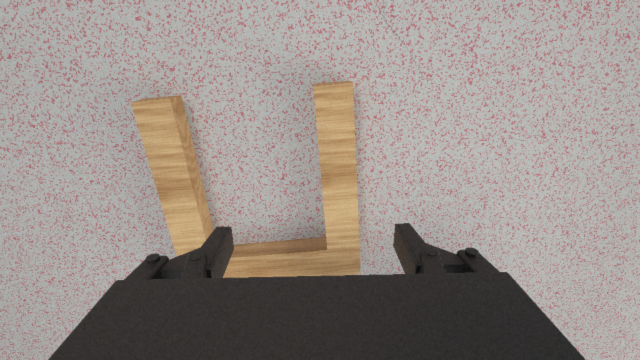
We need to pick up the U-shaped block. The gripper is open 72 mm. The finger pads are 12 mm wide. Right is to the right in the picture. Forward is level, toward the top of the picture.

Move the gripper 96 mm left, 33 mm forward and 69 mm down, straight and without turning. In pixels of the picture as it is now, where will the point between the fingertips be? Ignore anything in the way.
[153, 130]

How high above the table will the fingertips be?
23 mm

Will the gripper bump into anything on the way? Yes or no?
No
